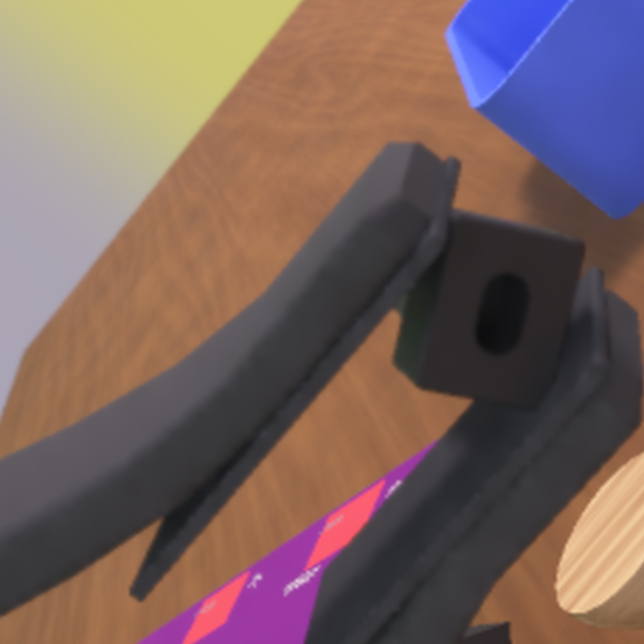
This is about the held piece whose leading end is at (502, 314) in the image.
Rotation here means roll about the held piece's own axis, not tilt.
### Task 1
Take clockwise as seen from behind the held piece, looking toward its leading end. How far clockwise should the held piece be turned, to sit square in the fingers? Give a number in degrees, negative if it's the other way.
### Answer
-24.4

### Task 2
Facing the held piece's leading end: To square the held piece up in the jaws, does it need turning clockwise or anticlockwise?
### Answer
clockwise

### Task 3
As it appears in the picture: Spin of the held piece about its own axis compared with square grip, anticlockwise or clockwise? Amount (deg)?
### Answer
24.4° anticlockwise

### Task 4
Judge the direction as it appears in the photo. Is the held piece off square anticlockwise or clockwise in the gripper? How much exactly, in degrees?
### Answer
24.4° anticlockwise
